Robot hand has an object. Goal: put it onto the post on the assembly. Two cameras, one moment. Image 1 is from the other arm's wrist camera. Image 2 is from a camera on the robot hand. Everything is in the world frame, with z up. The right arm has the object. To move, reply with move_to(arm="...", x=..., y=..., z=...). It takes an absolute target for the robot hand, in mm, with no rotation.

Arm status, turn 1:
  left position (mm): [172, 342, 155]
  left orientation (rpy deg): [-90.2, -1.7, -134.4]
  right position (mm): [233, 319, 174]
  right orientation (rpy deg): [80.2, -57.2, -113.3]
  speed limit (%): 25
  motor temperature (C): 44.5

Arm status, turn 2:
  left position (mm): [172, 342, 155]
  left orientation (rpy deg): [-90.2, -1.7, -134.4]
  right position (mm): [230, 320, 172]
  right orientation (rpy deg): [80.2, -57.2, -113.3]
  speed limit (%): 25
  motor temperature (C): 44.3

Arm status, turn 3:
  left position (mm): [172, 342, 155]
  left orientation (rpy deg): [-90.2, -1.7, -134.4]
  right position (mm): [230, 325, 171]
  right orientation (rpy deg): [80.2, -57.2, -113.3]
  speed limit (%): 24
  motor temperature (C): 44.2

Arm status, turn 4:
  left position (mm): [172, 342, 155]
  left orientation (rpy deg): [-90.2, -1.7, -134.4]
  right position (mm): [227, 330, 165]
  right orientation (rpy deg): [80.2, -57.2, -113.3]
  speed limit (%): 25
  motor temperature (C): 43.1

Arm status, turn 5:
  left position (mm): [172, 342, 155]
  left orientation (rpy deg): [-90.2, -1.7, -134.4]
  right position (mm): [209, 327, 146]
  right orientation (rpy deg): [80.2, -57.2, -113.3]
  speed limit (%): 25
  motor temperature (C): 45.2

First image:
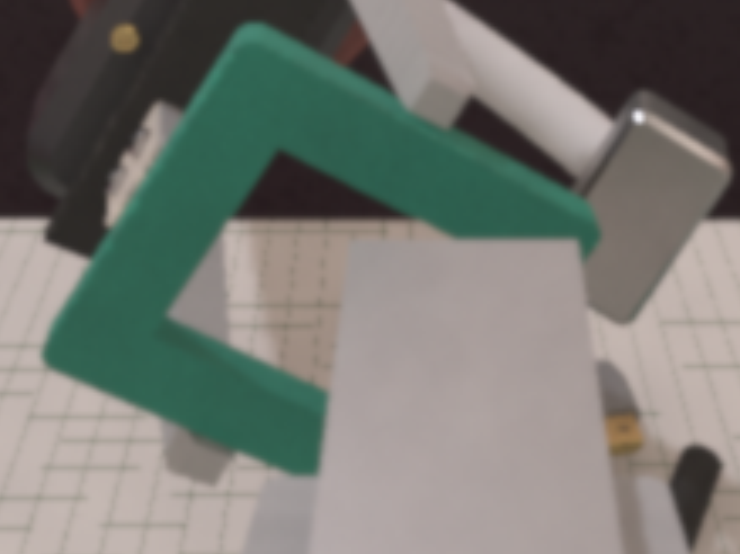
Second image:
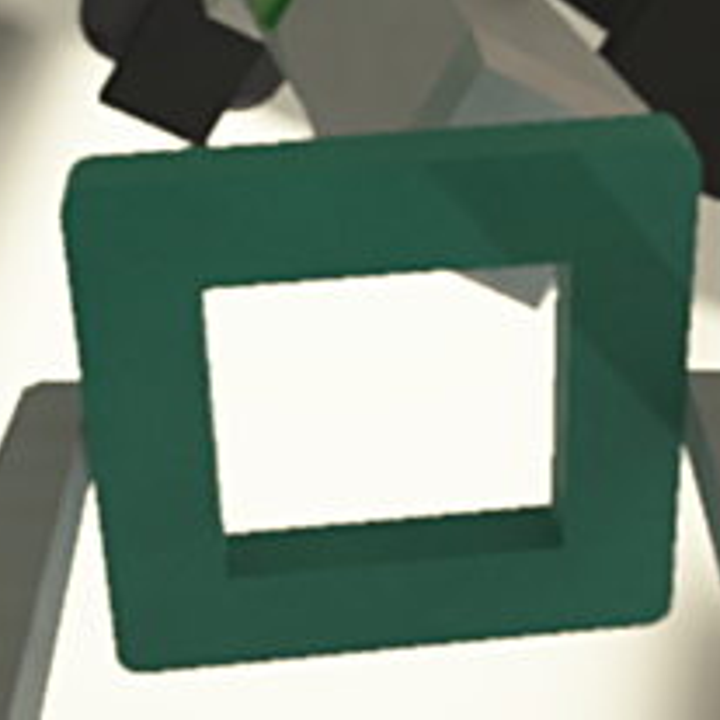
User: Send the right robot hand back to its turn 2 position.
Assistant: move_to(arm="right", x=230, y=320, z=172)
